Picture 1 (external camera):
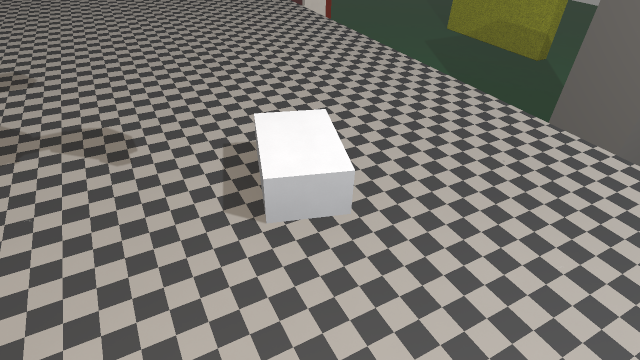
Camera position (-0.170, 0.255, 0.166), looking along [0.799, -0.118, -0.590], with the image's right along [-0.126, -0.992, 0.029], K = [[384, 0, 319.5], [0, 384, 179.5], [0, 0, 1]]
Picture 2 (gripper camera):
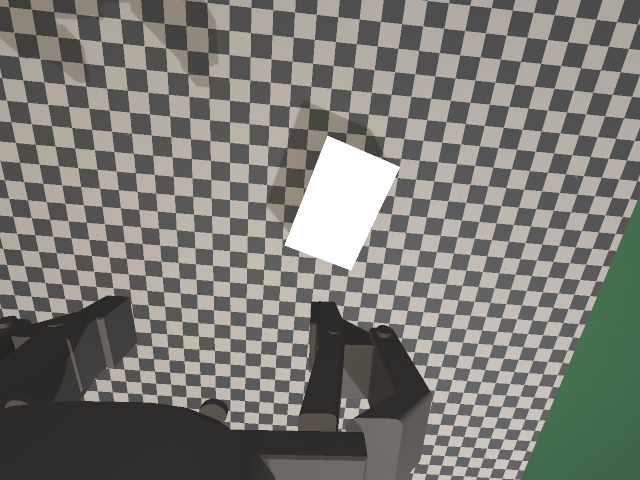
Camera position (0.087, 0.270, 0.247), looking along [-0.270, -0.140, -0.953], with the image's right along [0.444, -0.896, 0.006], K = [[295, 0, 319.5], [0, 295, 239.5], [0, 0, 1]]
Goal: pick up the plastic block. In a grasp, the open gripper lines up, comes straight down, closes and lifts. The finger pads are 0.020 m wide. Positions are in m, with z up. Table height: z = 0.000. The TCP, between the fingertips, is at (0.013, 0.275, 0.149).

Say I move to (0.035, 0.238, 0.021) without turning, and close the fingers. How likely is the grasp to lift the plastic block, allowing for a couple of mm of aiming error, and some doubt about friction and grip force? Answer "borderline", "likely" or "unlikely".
unlikely

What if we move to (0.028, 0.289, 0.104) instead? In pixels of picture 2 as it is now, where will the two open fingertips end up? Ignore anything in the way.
(166, 235) and (299, 239)

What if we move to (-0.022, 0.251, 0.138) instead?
(178, 386) and (324, 389)

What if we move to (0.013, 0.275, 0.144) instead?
(141, 312) and (310, 317)

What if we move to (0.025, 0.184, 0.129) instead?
(352, 351) and (491, 354)
